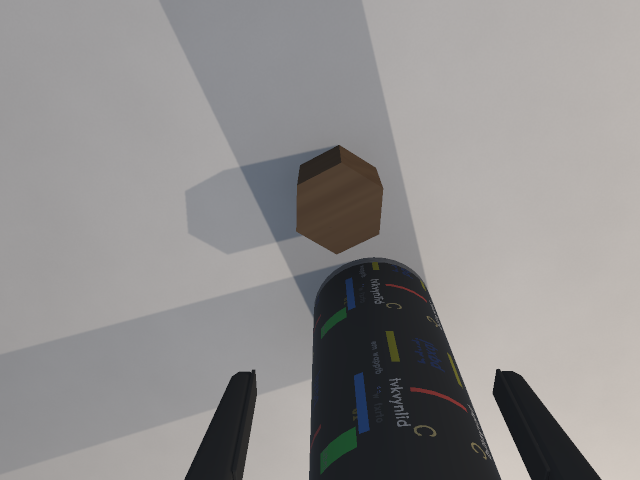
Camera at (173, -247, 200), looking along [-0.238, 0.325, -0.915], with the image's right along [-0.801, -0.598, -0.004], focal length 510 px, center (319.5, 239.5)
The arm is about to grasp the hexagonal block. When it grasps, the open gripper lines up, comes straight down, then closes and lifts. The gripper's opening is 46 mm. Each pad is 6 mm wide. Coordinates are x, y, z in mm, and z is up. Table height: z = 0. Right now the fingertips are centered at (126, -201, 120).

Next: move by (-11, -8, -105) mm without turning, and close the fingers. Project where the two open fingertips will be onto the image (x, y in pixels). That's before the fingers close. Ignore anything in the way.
(323, 202) and (444, 202)

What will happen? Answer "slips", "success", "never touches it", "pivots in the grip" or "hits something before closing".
hits something before closing

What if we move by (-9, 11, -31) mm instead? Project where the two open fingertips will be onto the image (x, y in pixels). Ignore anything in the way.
(275, 344) and (452, 344)
